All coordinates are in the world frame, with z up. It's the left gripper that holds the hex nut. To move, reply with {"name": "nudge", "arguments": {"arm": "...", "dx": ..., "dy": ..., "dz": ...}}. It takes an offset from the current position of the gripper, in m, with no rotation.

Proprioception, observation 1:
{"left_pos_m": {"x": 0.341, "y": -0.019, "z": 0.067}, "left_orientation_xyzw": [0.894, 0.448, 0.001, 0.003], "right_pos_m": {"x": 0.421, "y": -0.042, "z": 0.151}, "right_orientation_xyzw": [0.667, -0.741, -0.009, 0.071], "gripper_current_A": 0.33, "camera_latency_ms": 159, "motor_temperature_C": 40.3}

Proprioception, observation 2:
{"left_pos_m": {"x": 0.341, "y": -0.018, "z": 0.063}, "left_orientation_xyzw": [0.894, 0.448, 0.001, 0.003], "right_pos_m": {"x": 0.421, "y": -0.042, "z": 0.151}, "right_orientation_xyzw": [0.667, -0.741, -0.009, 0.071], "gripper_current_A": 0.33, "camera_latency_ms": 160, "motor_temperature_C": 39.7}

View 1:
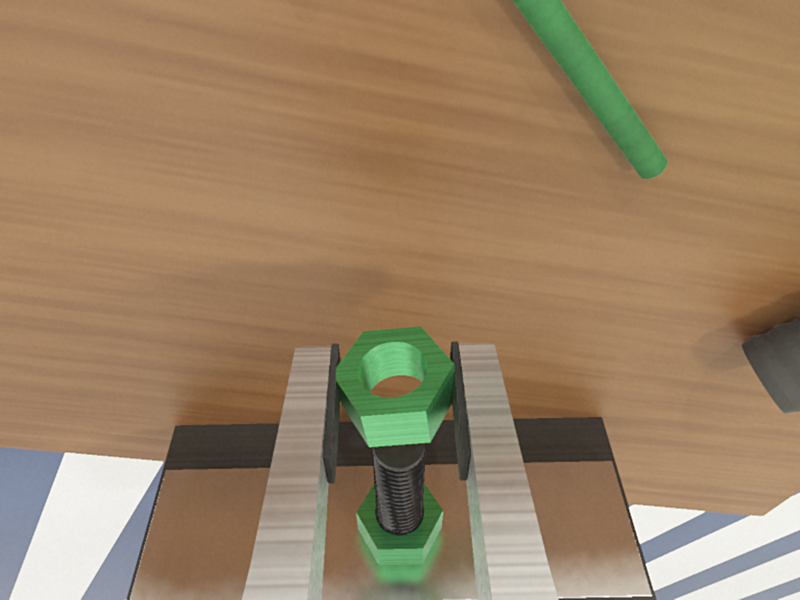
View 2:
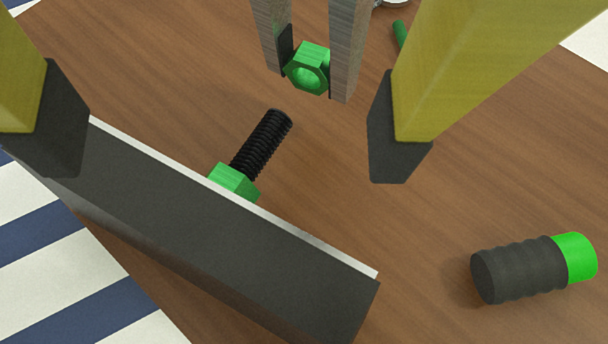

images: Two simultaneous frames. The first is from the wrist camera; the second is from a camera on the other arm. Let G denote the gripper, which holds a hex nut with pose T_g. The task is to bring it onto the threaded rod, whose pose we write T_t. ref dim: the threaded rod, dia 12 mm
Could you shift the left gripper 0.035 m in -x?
{"name": "nudge", "arguments": {"arm": "left", "dx": -0.035, "dy": 0.000, "dz": 0.000}}

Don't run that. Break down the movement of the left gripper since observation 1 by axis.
{"x": 0.000, "y": 0.001, "z": -0.004}
